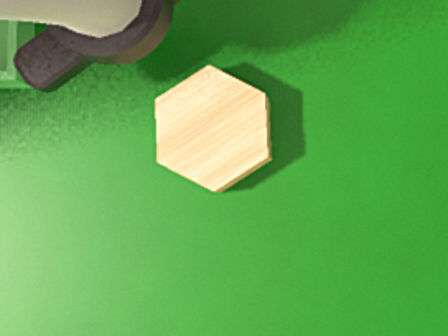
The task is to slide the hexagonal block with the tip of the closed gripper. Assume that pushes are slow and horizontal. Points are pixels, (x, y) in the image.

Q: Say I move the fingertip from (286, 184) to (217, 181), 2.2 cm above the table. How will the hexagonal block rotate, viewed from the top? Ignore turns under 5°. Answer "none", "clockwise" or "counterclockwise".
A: clockwise
